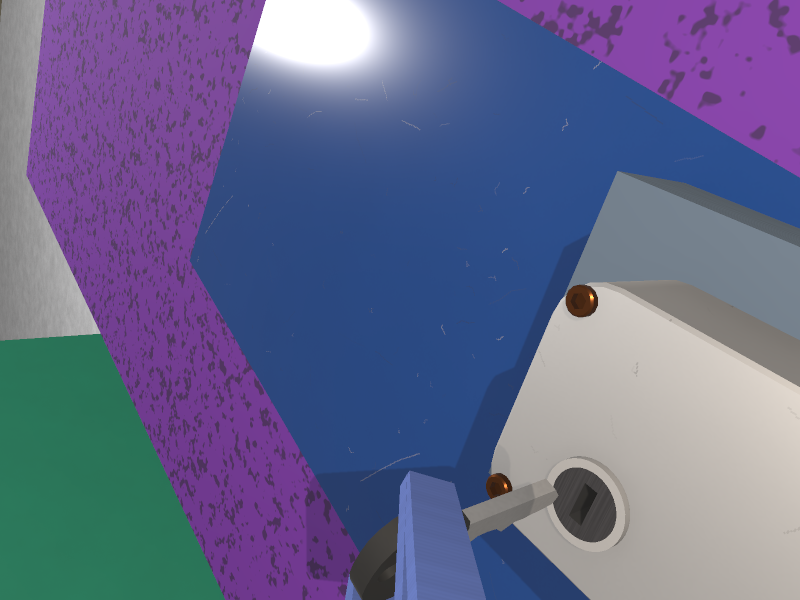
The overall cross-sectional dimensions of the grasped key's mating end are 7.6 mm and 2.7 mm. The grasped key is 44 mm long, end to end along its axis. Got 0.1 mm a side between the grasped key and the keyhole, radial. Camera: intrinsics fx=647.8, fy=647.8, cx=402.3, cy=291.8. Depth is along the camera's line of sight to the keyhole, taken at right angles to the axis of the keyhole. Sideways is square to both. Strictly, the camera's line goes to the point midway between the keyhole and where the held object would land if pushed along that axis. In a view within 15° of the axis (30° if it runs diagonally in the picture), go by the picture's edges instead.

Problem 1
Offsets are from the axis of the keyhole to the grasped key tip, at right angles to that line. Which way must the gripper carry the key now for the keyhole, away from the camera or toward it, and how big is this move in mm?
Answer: Toward the camera, 2 mm.

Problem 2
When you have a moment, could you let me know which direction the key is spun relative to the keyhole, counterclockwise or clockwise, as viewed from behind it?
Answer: Clockwise

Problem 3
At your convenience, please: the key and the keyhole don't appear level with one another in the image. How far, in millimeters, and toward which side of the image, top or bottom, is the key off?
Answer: Toward the top, 4 mm

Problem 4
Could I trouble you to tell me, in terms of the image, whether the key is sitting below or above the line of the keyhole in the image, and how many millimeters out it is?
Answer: Above, 4 mm

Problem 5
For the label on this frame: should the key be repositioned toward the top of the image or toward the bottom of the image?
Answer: Bottom
